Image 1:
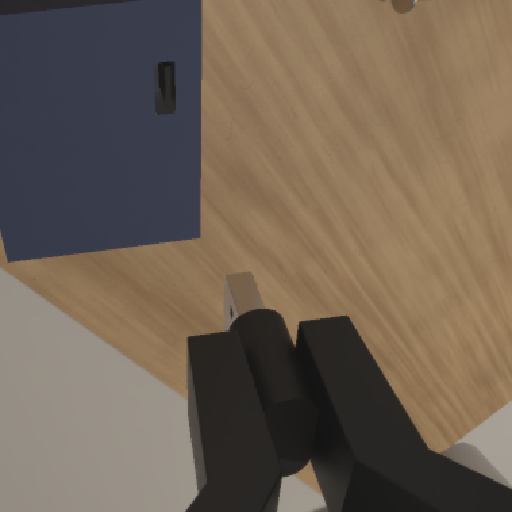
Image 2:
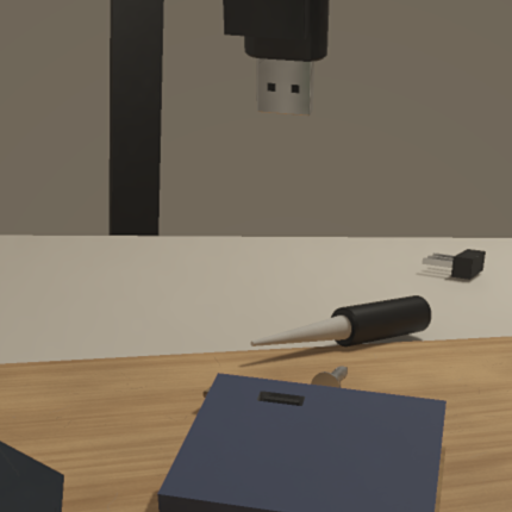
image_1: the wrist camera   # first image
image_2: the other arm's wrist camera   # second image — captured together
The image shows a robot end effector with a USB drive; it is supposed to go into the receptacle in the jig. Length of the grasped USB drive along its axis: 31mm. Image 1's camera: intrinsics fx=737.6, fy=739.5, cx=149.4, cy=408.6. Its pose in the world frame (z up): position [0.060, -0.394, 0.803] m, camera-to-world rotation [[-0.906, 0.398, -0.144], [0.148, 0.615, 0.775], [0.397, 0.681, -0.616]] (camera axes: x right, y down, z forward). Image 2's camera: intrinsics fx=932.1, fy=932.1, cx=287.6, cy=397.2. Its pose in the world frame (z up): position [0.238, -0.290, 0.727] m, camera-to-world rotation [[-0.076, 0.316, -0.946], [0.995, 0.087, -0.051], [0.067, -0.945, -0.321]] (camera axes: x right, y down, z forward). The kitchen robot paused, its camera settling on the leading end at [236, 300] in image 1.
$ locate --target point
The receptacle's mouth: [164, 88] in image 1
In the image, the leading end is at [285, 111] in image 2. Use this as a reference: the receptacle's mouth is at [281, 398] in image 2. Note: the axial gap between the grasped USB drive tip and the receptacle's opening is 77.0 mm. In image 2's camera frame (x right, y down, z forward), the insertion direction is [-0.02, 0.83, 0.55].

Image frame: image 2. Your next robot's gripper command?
It's lined up and straight, so slide it straight in.

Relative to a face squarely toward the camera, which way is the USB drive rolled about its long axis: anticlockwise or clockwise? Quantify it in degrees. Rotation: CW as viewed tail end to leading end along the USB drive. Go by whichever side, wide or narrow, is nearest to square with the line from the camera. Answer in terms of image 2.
Clockwise, 11°

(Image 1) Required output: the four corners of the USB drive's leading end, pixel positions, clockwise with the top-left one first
[224, 273], [251, 270], [247, 325], [222, 328]

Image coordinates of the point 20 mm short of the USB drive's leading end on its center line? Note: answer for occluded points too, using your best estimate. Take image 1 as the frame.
[266, 386]

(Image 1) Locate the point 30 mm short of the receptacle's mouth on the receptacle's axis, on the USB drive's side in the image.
[187, 154]

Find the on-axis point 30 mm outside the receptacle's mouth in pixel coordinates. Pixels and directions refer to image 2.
[282, 299]

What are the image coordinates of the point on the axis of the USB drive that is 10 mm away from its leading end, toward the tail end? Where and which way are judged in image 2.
[285, 65]

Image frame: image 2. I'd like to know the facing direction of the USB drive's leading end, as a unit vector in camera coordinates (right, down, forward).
[-0.02, 0.83, 0.55]

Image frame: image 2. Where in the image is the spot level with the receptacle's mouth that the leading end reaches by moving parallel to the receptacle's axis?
[281, 398]

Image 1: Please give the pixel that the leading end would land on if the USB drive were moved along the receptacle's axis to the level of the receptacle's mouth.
[164, 89]
